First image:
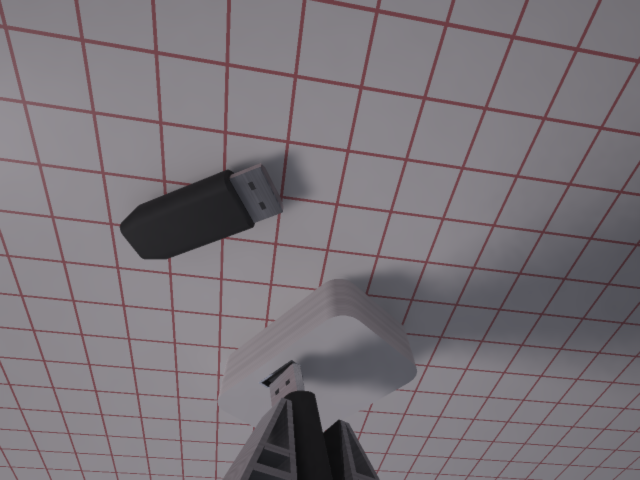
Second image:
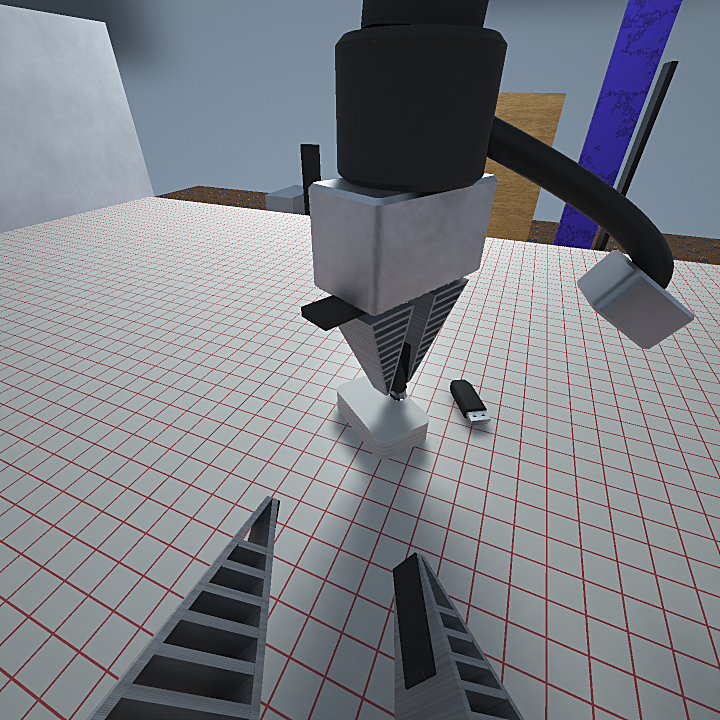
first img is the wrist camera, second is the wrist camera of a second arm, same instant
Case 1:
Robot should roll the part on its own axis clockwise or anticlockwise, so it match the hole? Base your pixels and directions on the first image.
clockwise
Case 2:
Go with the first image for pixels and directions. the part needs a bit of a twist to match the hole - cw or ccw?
cw
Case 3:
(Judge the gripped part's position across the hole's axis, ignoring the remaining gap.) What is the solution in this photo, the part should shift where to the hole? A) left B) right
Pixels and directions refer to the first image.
A
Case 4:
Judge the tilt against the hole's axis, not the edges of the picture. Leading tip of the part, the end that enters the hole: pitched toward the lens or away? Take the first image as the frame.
Toward the lens
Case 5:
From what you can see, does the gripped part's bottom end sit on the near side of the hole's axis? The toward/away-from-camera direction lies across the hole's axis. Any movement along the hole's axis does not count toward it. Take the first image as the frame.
yes
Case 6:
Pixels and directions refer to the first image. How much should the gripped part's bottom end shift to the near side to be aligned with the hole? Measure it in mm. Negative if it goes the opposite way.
-3.1
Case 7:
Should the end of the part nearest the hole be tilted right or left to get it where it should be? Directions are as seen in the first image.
right
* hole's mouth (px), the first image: (281,375)
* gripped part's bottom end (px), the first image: (286,374)
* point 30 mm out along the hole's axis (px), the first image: (274,474)
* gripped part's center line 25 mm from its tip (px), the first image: (300,461)
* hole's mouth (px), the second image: (393,394)
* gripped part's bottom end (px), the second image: (397,394)
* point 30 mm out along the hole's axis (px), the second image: (396,359)
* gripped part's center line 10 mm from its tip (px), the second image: (395,384)
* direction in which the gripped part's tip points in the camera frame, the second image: [0.24, 0.71, 0.66]
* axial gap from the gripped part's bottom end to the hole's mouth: 1.9 mm
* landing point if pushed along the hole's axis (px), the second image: (397,396)
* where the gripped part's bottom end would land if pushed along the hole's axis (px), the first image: (286,369)
